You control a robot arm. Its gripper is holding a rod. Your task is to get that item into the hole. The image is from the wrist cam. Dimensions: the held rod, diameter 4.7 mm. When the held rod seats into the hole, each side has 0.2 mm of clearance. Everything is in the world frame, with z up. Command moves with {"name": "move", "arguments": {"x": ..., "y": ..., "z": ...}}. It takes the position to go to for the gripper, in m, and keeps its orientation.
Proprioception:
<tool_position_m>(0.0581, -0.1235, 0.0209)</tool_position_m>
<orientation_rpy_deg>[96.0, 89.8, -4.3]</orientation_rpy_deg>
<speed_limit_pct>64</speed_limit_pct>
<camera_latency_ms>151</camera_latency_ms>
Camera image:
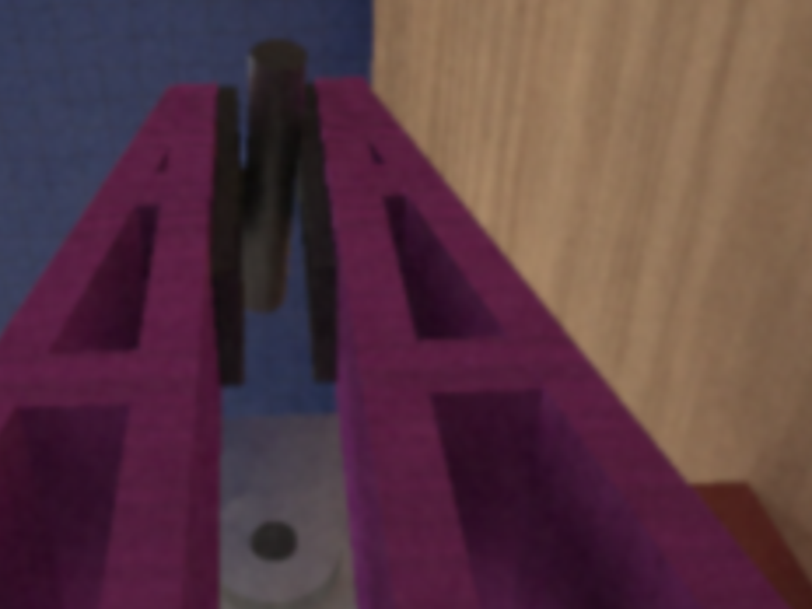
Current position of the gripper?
(0.0581, -0.1235, 0.0209)
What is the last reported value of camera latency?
151 ms
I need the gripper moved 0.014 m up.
{"name": "move", "arguments": {"x": 0.0581, "y": -0.1235, "z": 0.0349}}
